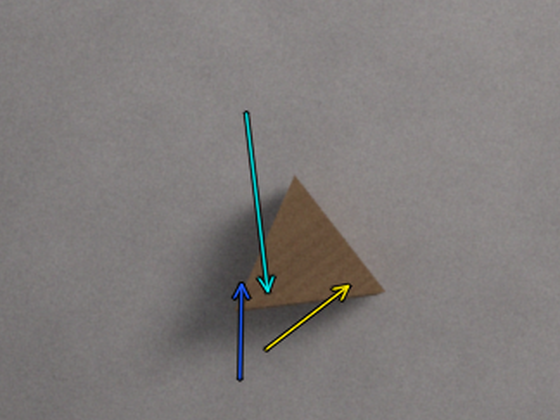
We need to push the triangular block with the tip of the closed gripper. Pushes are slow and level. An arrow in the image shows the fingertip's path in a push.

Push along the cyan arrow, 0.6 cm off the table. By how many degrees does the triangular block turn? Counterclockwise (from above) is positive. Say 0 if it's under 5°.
16
